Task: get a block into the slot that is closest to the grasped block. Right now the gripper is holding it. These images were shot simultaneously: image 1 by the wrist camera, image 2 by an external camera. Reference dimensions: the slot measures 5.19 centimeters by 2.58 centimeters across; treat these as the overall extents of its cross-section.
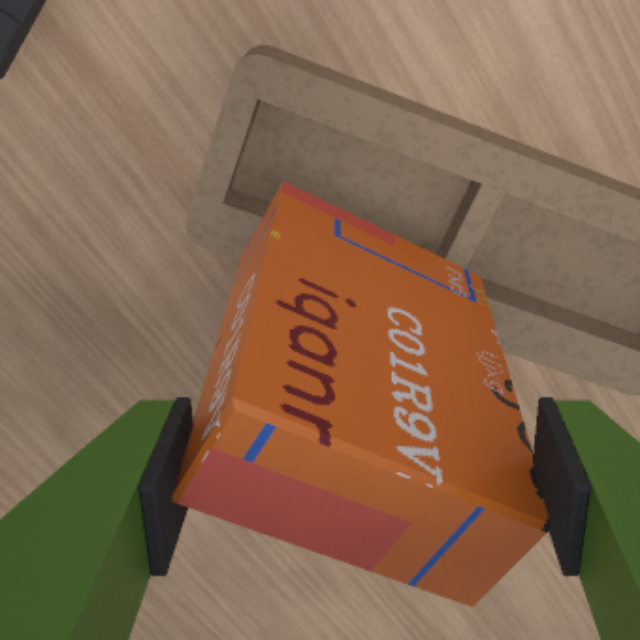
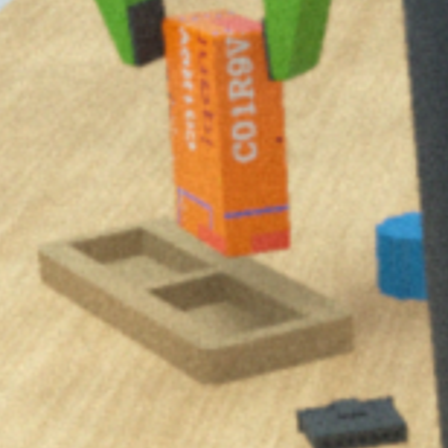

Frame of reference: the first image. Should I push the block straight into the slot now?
No. Swing the block's tail end 2° left and 3° closer to the camera, pivoting on its leading end. Twist it 8° counterclockwise, as seen from its tail end. Shift the block 3.7 mm left and 8.4 mm closer to the camera. Then push it straight in.
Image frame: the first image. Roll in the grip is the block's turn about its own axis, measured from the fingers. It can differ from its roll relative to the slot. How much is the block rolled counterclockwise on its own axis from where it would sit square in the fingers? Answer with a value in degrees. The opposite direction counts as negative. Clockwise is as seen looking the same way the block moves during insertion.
-29
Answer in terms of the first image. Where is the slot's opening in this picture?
[350, 193]
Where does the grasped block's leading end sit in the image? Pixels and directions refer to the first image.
[362, 263]
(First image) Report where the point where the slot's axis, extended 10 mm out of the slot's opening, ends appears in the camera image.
[348, 212]
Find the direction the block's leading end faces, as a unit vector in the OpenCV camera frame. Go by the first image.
[-0.01, -0.44, 0.90]
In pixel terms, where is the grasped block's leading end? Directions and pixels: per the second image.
[232, 238]
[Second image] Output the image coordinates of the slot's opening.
[224, 303]
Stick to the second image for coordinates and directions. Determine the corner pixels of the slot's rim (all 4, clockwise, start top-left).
[144, 290], [223, 271], [308, 317], [224, 337]
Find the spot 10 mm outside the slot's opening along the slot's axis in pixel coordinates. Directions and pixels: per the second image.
[221, 269]
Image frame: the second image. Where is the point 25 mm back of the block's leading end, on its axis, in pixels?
[227, 148]
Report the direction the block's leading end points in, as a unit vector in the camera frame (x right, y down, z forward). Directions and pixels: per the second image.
[0.07, 0.90, 0.43]
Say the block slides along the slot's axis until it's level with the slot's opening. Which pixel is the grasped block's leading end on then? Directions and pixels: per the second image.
[237, 292]
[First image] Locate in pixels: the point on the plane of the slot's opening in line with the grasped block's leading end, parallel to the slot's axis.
[364, 229]
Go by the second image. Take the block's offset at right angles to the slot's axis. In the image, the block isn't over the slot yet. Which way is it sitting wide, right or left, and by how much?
Right, 3.8 mm
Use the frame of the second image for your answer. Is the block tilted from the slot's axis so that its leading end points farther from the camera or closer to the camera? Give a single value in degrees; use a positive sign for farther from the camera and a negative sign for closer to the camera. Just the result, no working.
-4
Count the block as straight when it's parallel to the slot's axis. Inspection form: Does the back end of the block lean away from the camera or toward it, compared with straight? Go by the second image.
The back end leans 4° away from the camera.
